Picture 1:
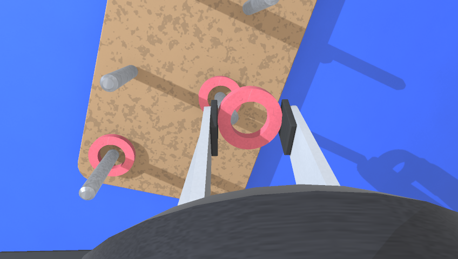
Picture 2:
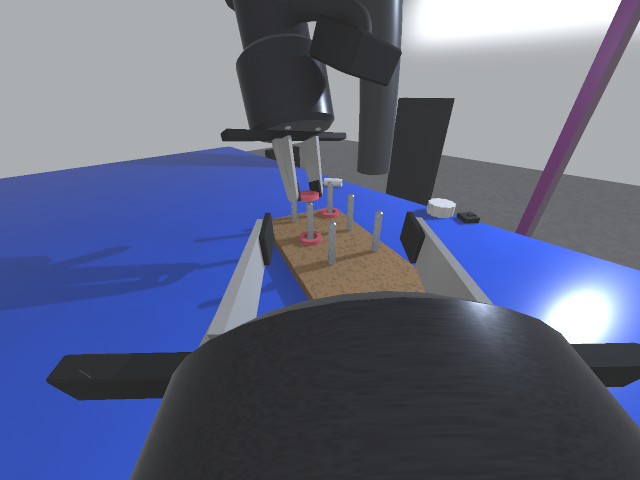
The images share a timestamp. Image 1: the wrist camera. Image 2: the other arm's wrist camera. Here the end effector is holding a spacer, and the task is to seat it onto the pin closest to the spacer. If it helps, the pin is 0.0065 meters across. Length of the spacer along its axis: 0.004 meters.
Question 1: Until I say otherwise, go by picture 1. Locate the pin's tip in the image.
[231, 118]

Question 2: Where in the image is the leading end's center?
[248, 116]

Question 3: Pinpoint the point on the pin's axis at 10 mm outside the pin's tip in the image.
[235, 125]

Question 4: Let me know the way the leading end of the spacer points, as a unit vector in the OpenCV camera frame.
[-0.07, -0.39, 0.92]

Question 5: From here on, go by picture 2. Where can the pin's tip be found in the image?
[309, 202]

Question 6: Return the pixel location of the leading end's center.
[306, 198]

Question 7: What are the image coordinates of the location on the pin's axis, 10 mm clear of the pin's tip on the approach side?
[309, 192]

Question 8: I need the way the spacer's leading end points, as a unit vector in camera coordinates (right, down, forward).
[0.01, 0.91, 0.42]

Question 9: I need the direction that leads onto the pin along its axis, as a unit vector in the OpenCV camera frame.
[0.01, 0.86, 0.51]

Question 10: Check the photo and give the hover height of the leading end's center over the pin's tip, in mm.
6.7 mm

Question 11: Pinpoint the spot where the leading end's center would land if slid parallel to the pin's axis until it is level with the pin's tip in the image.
[306, 204]

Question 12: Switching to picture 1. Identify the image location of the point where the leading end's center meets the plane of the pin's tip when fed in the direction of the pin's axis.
[245, 111]

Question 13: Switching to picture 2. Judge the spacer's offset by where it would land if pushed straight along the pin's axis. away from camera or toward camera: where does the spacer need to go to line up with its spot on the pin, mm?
away from camera, 5.6 mm

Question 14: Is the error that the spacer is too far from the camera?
No

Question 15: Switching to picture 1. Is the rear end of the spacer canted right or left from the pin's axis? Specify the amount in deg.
left, 4°

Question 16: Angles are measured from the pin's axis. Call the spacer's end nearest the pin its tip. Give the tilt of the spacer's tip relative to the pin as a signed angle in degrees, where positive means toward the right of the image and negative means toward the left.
+4°
